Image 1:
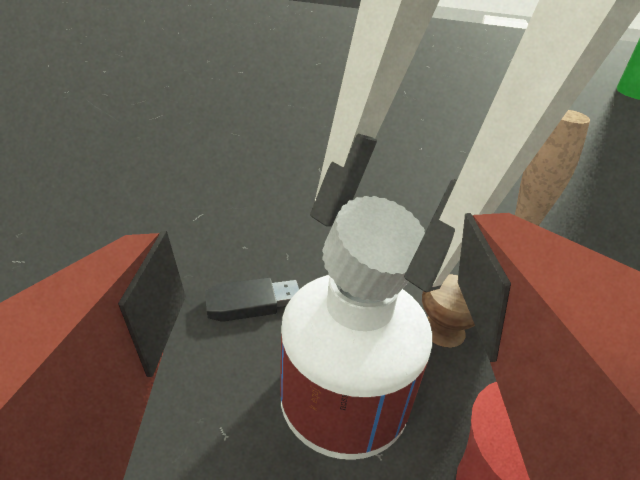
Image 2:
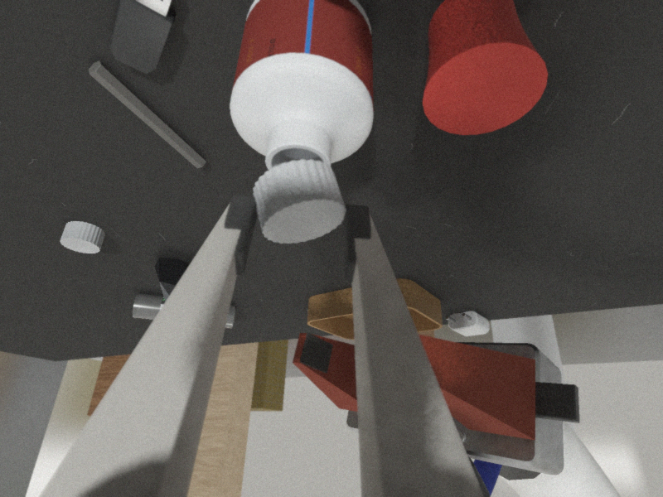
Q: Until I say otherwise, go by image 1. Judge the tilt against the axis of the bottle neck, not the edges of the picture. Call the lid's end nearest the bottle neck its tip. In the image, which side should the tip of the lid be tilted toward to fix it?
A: Right
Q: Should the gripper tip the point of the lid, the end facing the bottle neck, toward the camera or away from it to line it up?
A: Toward the camera
